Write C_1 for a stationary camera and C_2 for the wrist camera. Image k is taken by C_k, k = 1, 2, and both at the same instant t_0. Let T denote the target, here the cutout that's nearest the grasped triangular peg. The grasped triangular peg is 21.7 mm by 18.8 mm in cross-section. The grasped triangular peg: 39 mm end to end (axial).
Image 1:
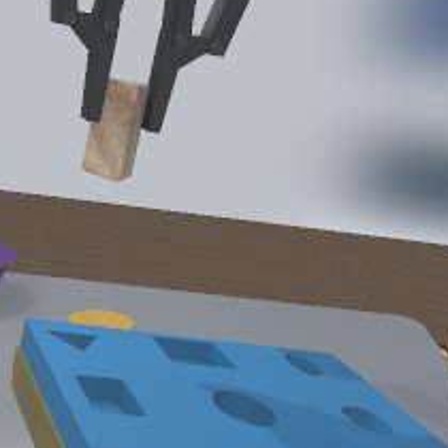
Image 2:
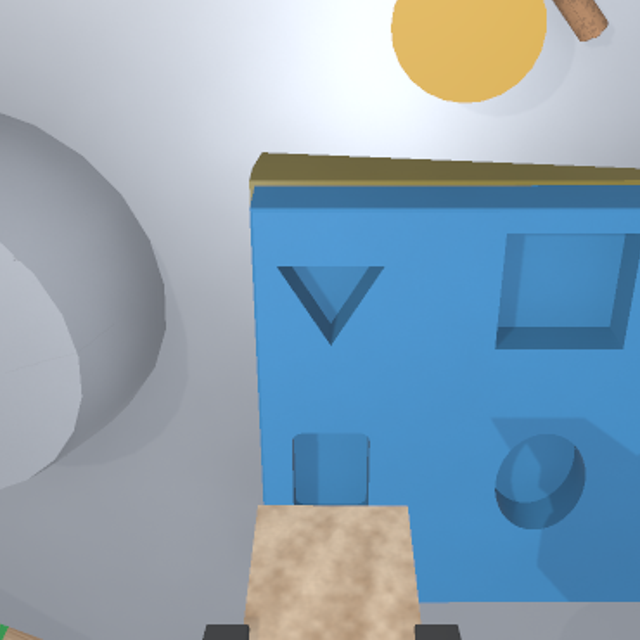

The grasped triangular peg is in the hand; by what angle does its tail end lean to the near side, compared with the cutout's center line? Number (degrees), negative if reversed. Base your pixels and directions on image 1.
0

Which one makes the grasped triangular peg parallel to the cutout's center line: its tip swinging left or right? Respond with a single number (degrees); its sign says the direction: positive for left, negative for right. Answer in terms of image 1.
0

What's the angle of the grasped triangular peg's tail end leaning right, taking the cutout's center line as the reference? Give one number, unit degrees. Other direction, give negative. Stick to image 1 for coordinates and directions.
0

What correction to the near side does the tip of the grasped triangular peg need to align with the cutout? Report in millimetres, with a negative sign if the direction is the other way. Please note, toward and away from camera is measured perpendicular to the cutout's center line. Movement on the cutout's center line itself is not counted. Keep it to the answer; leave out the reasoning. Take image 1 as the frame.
0

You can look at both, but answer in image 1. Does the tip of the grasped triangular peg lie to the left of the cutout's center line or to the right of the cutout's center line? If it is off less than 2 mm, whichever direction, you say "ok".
ok
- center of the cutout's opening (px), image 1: [75, 338]
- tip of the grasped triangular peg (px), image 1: [110, 176]
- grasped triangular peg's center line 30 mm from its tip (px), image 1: [125, 103]
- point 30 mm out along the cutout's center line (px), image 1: [89, 272]
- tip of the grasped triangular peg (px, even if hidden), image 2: [332, 533]
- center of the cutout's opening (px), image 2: [330, 293]
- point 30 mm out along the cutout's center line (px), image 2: [331, 369]
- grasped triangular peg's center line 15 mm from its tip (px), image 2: [332, 622]
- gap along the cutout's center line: 71 mm
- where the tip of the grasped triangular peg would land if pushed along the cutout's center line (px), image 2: [331, 294]
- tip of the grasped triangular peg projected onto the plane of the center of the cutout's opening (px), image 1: [75, 339]
